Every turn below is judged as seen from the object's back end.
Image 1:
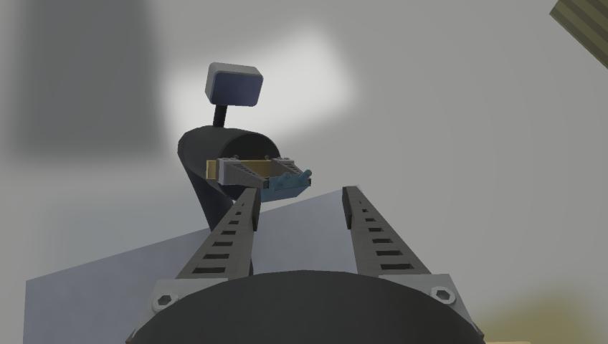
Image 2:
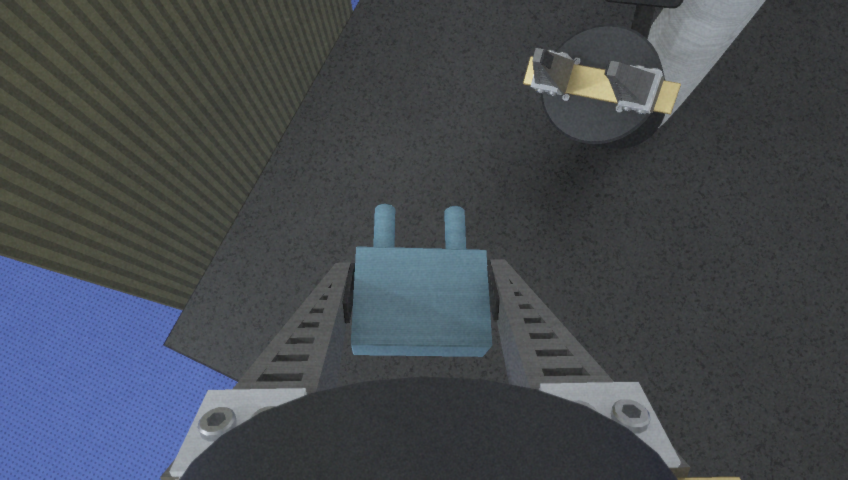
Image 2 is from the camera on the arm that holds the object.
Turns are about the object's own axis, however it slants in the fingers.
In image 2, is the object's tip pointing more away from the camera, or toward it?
away

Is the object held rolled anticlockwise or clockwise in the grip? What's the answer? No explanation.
clockwise

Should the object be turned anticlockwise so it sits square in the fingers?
yes
